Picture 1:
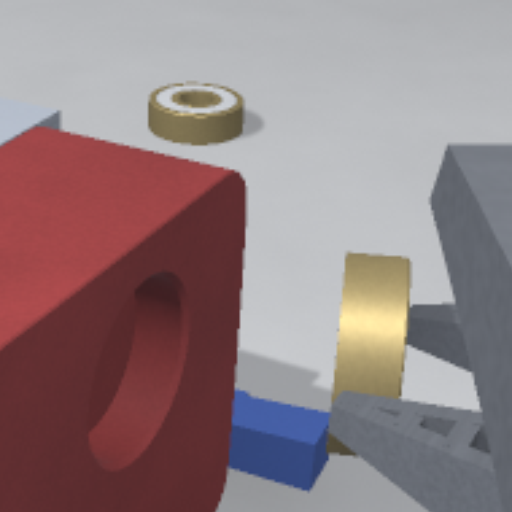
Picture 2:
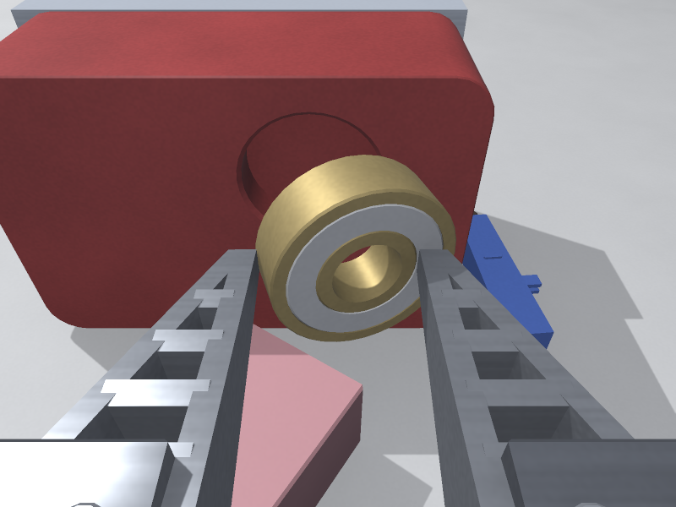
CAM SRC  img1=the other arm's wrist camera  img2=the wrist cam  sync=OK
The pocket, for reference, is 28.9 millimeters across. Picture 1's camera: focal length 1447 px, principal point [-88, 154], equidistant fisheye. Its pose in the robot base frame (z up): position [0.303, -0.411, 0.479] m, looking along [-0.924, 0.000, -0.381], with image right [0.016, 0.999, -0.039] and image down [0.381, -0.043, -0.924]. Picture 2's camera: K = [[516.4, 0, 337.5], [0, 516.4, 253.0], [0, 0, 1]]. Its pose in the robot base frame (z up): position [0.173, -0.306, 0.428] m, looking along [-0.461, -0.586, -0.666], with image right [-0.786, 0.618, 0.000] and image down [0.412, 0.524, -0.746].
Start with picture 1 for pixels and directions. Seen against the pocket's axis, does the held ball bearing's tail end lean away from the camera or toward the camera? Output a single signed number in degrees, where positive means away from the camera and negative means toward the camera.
16

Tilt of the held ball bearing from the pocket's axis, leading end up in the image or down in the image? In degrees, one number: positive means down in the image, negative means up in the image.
11

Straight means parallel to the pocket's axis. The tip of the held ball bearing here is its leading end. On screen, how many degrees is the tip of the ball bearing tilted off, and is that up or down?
11°, down

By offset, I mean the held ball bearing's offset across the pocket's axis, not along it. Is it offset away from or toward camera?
Away

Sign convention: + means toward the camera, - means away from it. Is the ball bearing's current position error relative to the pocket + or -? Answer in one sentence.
The error is -.
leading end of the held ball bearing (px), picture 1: [336, 352]
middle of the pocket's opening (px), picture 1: [141, 372]
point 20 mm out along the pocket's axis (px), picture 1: [263, 409]
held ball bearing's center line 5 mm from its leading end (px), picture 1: [371, 355]
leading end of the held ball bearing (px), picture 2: [345, 236]
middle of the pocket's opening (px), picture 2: [311, 181]
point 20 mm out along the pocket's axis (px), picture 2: [307, 244]
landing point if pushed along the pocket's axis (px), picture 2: [344, 145]
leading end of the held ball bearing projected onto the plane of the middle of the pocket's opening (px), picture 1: [165, 304]
